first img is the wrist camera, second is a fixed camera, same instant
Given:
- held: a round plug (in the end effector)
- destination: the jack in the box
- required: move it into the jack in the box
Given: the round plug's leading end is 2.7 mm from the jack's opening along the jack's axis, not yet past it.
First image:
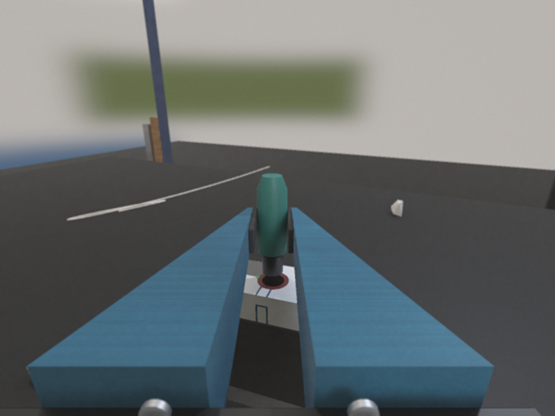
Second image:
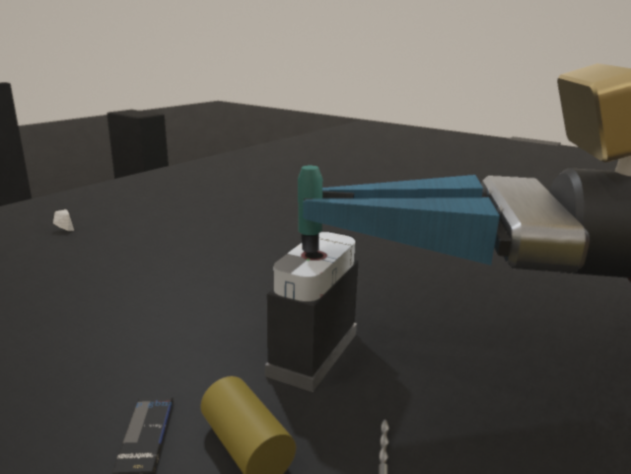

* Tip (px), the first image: (272, 273)
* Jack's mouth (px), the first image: (273, 280)
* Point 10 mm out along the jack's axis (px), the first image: (273, 264)
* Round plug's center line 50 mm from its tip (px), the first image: (272, 184)
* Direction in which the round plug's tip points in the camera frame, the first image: [0.00, 0.95, 0.31]
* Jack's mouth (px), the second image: (314, 255)
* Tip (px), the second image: (310, 251)
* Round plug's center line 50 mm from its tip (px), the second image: (310, 174)
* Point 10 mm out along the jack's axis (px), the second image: (314, 240)
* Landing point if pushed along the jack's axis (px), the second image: (310, 255)
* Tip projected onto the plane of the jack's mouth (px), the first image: (272, 277)
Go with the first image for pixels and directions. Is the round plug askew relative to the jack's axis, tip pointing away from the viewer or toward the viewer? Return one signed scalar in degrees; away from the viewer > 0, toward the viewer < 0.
-2
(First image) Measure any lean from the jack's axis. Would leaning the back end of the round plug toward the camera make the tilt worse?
No
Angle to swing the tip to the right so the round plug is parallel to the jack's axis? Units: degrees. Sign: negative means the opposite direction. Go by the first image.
0
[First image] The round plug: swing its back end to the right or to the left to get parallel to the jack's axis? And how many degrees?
0°
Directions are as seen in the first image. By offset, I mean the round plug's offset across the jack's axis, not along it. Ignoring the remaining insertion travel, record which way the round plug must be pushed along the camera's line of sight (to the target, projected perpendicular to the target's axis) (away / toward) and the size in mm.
Toward, 2.3 mm
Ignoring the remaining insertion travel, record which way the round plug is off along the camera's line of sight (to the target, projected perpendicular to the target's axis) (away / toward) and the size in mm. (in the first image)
Away, 2.3 mm
